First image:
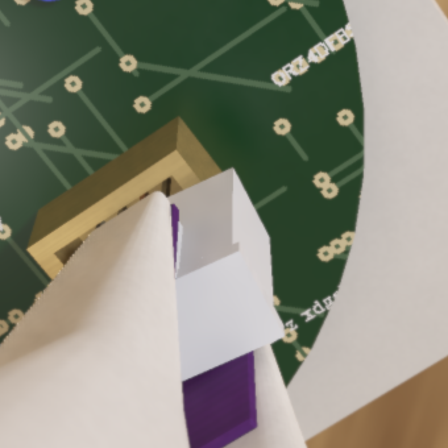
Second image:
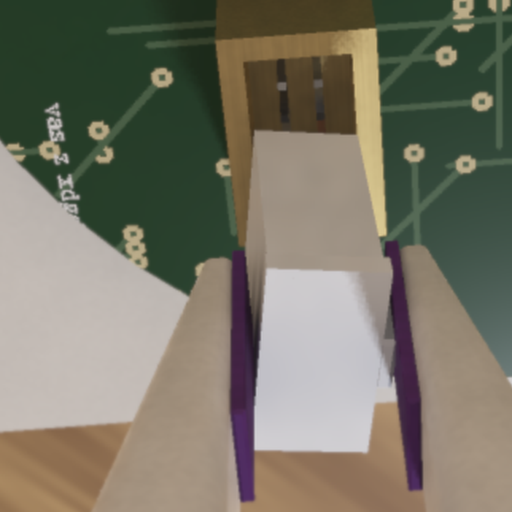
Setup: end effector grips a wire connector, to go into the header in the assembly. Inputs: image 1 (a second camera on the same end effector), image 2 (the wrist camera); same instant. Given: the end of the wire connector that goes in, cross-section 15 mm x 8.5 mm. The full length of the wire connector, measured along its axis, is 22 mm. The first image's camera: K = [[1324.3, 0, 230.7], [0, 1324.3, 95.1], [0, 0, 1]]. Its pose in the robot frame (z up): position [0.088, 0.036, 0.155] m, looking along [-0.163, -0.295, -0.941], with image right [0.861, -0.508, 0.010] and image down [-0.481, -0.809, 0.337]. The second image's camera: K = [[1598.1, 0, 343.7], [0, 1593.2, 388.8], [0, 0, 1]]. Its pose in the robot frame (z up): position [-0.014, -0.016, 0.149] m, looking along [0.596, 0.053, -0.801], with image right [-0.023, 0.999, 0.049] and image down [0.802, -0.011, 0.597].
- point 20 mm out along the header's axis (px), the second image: [312, 270]
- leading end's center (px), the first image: [185, 231]
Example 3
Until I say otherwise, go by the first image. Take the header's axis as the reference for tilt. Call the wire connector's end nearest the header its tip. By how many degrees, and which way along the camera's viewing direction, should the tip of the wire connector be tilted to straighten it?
2° toward the camera
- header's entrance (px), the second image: [304, 142]
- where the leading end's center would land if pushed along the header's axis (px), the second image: [297, 200]
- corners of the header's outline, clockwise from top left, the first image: [53, 253], [171, 175], [221, 238], [104, 314]
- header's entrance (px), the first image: [137, 245]
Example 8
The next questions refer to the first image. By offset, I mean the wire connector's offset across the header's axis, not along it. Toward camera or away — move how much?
2.9 mm away from the camera.
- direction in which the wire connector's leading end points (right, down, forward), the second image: [-0.09, -0.60, 0.79]
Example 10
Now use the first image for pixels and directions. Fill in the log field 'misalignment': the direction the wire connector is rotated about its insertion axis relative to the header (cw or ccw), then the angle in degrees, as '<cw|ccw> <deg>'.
cw 9
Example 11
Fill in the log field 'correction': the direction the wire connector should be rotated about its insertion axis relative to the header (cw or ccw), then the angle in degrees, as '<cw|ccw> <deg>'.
ccw 9
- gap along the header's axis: 1.5 mm
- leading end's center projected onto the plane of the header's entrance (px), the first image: [185, 224]
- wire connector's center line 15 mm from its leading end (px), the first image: [179, 295]
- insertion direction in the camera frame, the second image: [-0.05, -0.60, 0.80]
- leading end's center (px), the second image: [298, 209]
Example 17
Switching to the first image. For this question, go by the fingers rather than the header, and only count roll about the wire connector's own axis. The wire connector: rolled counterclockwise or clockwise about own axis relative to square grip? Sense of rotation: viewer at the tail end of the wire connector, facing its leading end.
clockwise
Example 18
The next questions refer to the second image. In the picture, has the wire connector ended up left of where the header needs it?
Yes
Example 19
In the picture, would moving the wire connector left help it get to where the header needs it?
No
